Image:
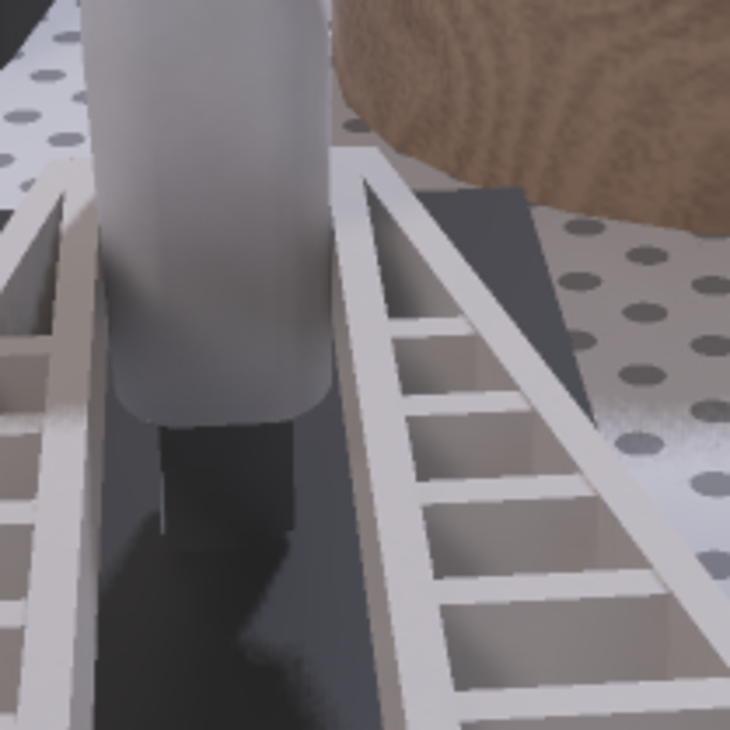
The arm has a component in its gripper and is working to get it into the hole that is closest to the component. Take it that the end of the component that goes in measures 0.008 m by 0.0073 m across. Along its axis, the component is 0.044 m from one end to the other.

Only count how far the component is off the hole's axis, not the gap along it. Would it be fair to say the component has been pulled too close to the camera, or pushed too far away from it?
pulled

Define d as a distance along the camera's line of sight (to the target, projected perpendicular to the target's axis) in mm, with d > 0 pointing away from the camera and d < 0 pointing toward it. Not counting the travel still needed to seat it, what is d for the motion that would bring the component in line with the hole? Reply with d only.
3.1

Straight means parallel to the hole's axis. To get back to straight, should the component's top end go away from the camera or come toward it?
Away
